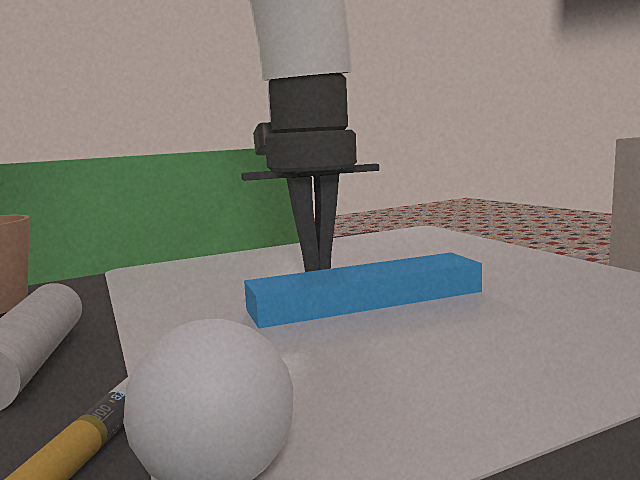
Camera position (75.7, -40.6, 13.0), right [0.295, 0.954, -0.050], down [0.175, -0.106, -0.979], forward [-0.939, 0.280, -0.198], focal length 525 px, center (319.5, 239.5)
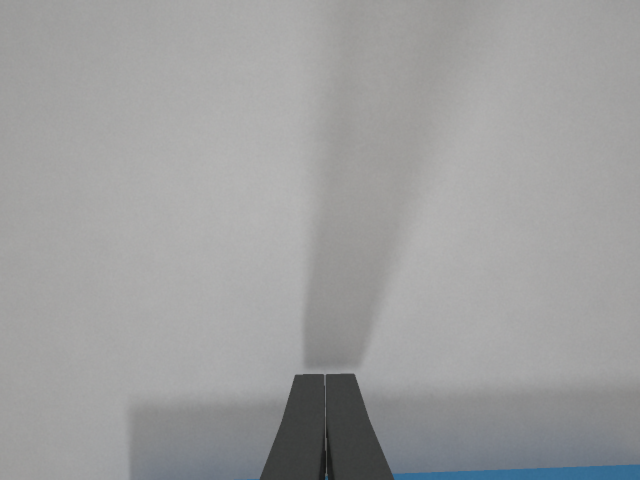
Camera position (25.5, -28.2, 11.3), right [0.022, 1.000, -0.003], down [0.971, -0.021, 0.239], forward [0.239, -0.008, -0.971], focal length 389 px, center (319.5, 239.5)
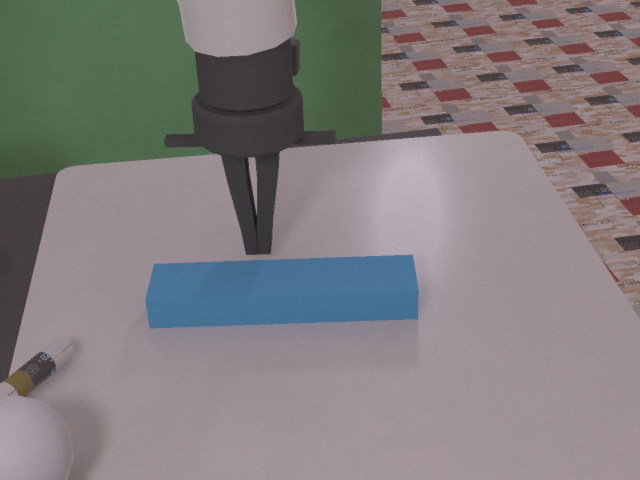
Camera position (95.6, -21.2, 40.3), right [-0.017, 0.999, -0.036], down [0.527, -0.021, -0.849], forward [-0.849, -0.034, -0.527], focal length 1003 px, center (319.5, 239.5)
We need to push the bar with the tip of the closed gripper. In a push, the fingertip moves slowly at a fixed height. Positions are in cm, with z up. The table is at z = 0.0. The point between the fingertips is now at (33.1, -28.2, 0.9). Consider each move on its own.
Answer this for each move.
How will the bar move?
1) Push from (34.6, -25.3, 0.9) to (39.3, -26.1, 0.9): It slides along with almost no turn.
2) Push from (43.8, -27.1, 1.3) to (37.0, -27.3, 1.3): It slides, and turns clockwise by about 20° (seen from above).
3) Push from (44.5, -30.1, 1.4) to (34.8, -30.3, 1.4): It slides, and turns clockwise by about 40° (seen from above).
